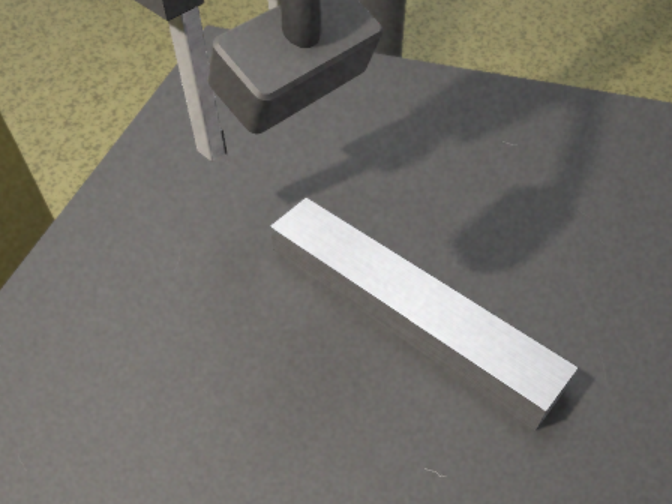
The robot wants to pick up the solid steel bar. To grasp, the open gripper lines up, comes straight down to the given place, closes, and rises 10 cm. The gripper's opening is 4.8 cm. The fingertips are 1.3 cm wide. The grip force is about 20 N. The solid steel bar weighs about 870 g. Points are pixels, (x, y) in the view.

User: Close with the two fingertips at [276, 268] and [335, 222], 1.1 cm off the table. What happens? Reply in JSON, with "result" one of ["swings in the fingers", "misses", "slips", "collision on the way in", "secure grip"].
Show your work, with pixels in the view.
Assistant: Way in: clear.
The fingers overlap it by 1.0 cm from their tips.
Width at the pads: 3.0 cm
Once gripped, the pads press on it about 5° from head-on.
Weight: about 870 g
Center of mass: [409, 302], 6.9 cm horizontally from the middle of where it's gripped
That's more twist than the pads can resist.
Answer: {"result": "swings in the fingers"}
